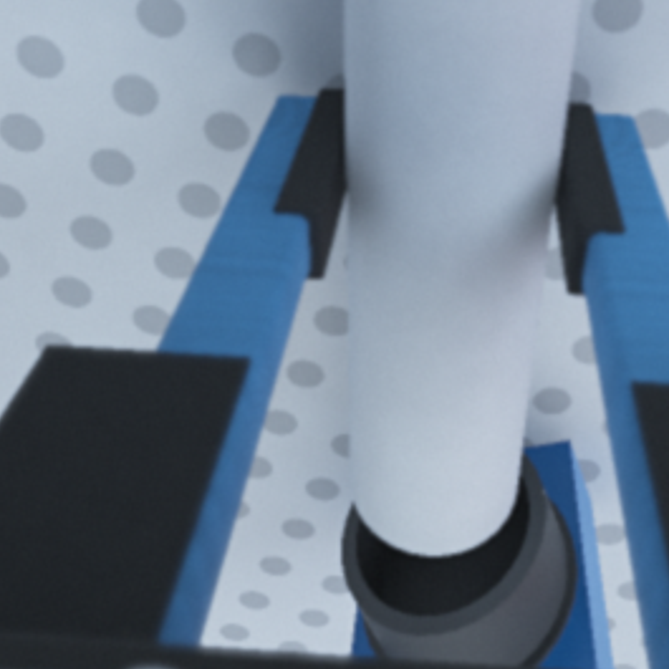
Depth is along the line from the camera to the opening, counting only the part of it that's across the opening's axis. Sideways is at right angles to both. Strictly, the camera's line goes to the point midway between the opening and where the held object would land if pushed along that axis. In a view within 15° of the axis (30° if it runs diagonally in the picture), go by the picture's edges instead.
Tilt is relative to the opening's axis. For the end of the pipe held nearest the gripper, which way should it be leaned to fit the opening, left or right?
left
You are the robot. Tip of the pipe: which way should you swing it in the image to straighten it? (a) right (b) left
a
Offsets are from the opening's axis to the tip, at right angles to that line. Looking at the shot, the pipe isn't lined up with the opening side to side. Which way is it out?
Right
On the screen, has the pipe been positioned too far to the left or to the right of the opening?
It has been positioned too far to the right.
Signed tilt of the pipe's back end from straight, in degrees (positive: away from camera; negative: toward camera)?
-8°
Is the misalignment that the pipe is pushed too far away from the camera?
Yes
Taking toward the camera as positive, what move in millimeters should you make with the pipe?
5.2 mm
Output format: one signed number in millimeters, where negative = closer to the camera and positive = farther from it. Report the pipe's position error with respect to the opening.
5.2
